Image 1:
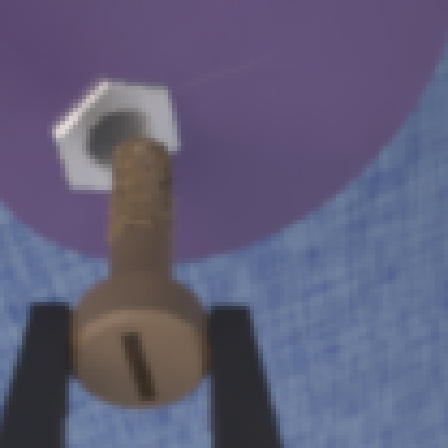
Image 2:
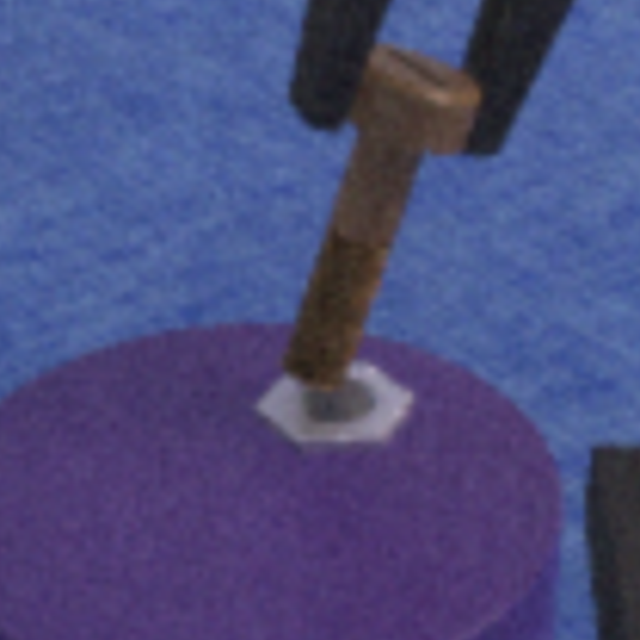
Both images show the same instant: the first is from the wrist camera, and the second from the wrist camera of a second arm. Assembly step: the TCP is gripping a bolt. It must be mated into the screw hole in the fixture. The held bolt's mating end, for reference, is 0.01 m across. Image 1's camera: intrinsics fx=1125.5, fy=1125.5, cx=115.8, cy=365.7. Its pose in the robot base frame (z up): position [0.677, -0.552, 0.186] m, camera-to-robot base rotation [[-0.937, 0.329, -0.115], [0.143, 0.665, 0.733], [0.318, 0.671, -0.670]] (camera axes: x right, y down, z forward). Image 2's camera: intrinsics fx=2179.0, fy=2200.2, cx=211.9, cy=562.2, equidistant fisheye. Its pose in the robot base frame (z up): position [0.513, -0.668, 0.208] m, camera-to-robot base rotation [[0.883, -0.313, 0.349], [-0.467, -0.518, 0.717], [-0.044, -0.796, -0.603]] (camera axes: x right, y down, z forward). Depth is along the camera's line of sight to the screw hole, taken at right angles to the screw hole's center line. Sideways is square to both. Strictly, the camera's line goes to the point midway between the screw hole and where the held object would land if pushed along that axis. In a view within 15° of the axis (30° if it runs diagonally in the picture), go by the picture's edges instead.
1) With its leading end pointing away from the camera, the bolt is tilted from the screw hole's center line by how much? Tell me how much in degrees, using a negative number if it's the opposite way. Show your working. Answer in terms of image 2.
If it were straight, the bolt would be seen about 58° from end-on
It's seen about 67° from end-on
Its rear end leans 67 - 58 = 9° further from the camera, so its leading end points nearer to the camera
=> -9
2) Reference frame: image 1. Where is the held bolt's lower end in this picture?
(142,160)
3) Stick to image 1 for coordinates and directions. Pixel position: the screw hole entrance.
(120,141)
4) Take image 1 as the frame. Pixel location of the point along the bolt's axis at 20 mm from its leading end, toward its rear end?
(141,238)
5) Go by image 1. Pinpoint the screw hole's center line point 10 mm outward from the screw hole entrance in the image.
(140,175)
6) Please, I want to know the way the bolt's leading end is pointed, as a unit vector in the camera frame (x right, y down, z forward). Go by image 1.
[0.03, -0.71, 0.70]
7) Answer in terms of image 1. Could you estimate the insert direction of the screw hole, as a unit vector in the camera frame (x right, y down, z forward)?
[-0.32, -0.67, 0.67]
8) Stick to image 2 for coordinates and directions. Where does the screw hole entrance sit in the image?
(334,399)
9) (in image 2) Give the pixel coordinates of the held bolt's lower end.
(312,374)
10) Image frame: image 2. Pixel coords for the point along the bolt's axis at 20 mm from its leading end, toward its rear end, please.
(355,247)
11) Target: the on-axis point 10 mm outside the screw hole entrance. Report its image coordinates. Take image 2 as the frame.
(333,339)
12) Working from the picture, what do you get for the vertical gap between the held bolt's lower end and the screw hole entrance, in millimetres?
3.6
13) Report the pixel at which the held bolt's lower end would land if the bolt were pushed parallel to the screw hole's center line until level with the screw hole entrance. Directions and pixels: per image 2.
(312,396)
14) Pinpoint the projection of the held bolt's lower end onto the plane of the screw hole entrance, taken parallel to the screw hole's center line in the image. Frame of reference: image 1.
(135,148)
